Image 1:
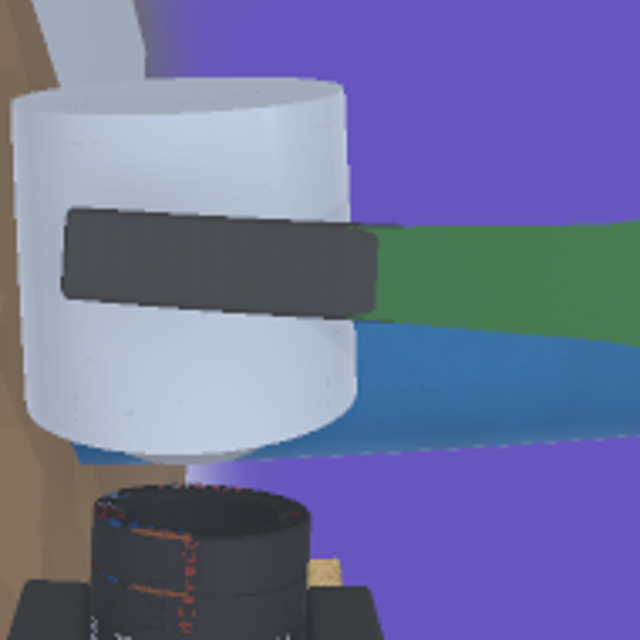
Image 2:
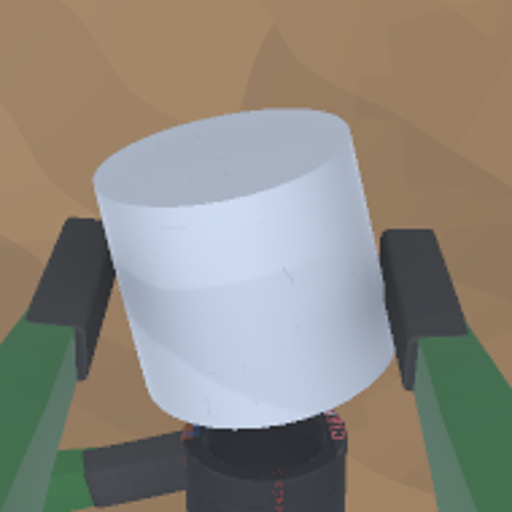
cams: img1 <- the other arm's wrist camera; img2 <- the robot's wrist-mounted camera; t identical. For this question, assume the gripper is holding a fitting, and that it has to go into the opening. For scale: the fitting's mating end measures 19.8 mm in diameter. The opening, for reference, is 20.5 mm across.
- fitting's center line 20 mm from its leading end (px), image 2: [253, 287]
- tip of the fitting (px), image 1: [193, 436]
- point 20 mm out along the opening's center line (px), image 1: [209, 354]
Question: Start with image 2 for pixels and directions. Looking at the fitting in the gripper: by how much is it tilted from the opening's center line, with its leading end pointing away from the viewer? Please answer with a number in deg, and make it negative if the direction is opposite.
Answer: -2.3
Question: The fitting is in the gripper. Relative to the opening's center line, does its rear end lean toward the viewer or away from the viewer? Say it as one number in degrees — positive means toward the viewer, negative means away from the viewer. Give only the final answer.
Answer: -2.3
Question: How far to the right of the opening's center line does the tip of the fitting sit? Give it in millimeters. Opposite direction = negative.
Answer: 2.3
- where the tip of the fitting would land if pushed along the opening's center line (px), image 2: [278, 425]
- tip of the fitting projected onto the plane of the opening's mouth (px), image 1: [190, 502]
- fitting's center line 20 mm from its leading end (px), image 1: [186, 287]
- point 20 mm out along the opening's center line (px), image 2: [263, 339]
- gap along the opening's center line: 8.8 mm
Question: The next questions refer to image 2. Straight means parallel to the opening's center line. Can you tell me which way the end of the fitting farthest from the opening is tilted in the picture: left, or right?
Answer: Left
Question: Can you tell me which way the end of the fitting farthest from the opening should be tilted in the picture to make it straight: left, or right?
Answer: Right
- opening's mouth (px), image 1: [202, 508]
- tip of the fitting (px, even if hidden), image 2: [277, 385]
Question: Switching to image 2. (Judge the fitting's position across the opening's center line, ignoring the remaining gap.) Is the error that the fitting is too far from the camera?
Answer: Yes
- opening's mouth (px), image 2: [264, 432]
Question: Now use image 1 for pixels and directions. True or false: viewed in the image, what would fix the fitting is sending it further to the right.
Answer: True
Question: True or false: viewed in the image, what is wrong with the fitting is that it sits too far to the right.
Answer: False
